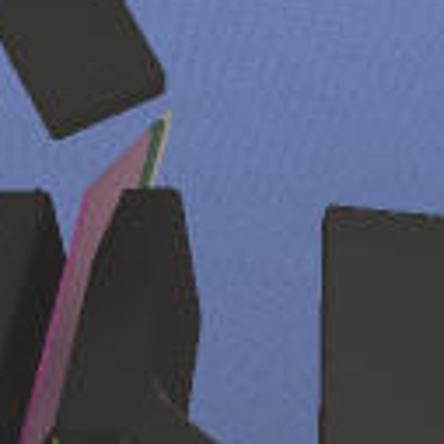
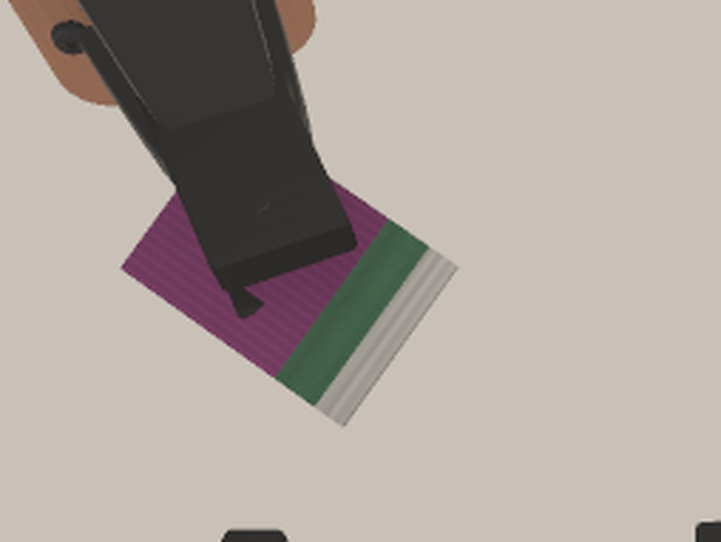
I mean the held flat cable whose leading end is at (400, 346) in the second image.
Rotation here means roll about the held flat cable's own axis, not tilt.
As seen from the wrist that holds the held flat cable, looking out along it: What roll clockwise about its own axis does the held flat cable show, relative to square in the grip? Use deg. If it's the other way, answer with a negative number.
18.1
